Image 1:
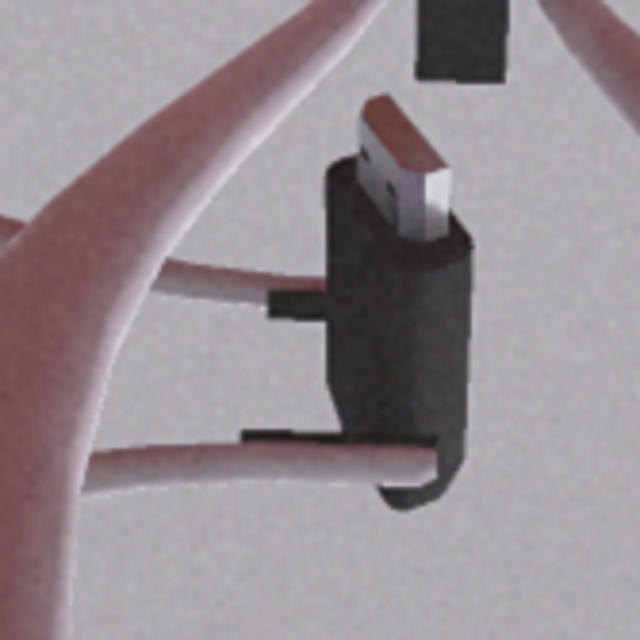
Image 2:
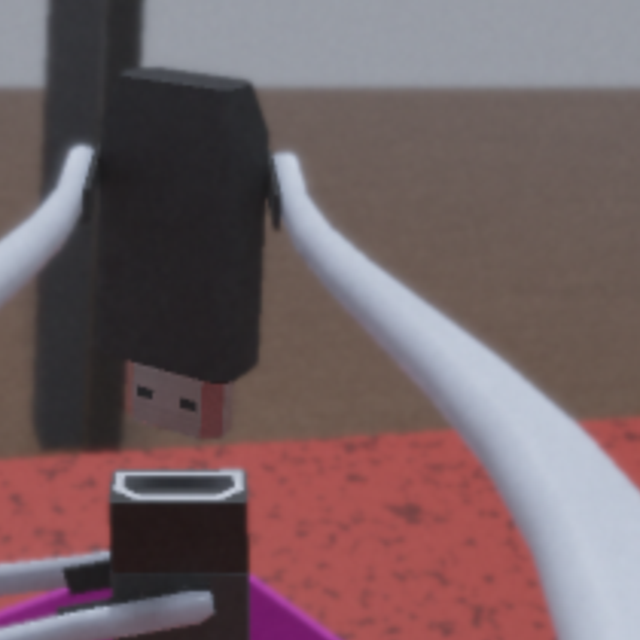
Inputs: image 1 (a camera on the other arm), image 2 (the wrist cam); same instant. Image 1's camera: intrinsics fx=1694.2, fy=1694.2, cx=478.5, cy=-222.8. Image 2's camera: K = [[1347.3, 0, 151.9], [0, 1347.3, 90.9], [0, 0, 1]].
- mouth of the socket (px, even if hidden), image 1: [462, 33]
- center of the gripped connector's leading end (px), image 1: [398, 132]
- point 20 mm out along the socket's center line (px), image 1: [455, 200]
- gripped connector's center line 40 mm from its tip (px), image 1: [393, 424]
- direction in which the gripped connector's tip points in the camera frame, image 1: [0.03, -0.91, -0.42]
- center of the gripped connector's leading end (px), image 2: [174, 423]
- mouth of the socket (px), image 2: [178, 485]
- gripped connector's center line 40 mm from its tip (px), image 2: [184, 115]
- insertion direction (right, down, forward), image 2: [0.02, 0.98, 0.21]
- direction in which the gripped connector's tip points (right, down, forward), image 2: [-0.03, 0.98, 0.21]
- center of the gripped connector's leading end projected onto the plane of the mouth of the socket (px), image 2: [176, 509]
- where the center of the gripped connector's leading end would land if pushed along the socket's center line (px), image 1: [401, 32]
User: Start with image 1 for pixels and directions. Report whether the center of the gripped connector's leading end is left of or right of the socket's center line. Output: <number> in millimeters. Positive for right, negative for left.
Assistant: -6.1
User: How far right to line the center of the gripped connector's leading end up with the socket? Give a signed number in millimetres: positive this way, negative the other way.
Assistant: 6.1
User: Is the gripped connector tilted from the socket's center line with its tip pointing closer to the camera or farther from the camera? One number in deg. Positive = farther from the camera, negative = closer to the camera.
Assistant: -2.7
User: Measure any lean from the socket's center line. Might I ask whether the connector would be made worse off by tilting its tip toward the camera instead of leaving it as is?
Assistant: Yes
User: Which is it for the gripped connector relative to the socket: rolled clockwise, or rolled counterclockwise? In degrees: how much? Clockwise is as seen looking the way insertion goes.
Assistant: clockwise, 29.4°
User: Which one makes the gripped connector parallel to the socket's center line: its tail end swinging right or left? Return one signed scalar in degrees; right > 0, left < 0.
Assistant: -0.1
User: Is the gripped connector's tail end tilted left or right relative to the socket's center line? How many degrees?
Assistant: right, 0.1°
